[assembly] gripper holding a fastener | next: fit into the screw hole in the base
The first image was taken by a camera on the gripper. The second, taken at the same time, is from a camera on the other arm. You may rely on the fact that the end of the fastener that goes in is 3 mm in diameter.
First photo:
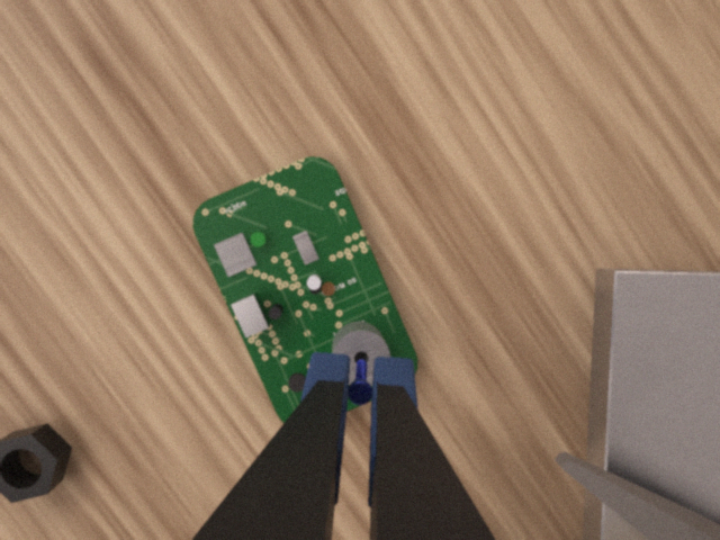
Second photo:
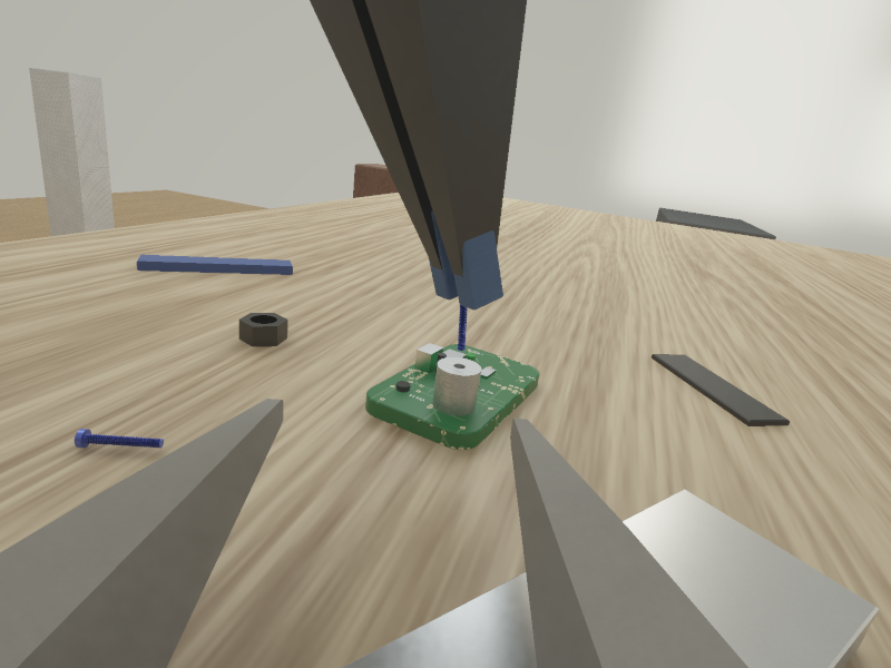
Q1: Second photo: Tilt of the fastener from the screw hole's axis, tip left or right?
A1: right
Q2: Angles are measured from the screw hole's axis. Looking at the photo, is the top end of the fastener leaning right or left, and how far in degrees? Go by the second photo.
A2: Left, 4.8°
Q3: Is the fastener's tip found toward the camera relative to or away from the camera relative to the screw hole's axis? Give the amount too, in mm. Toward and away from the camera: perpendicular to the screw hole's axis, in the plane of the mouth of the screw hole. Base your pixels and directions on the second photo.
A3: 0.2 mm away
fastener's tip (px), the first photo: (361, 364)
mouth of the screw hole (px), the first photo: (361, 359)
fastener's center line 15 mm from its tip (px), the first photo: (360, 381)
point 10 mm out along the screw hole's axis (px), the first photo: (363, 367)
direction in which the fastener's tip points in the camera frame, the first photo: [0.03, -0.10, 0.99]
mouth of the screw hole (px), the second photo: (459, 366)
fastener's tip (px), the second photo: (461, 349)
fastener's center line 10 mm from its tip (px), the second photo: (462, 323)
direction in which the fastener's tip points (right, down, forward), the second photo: [-0.04, 0.95, 0.31]
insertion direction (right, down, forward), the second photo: [-0.12, 0.93, 0.34]
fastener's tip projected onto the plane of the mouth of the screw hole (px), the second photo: (458, 365)
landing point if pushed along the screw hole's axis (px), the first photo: (360, 359)
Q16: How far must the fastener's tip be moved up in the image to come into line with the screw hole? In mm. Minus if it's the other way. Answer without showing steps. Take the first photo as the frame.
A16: 0.0
